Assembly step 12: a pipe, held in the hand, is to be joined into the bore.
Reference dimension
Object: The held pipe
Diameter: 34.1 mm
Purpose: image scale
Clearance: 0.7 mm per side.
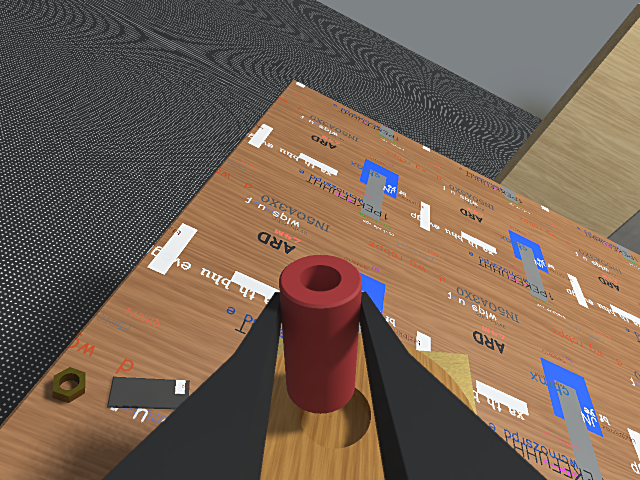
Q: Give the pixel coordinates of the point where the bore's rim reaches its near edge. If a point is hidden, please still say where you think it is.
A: [337, 448]
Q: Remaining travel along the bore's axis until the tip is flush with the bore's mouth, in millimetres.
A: 11.5 mm
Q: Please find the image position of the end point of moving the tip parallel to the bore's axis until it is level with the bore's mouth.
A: [321, 396]
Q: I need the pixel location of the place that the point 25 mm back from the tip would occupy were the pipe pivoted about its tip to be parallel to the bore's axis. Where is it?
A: [318, 351]
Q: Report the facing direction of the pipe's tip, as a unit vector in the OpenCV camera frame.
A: [0.00, 0.82, 0.57]
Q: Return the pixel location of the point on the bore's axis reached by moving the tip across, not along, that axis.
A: [334, 400]
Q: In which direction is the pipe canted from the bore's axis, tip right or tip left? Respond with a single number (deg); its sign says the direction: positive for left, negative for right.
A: 3
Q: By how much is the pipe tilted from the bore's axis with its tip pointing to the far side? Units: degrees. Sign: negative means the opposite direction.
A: -4
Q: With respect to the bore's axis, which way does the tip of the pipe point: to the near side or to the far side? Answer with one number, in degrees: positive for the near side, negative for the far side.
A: 4
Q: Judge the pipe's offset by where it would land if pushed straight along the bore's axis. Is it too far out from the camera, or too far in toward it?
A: Too far out from the camera, 9.7 mm.
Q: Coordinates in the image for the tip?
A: [320, 383]
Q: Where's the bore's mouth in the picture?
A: [335, 413]
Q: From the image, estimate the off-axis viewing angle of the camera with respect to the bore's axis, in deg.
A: 30
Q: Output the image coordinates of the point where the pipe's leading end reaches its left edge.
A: [286, 384]
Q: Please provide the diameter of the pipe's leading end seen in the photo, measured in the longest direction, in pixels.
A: 68
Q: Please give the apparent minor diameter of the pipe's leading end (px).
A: 57
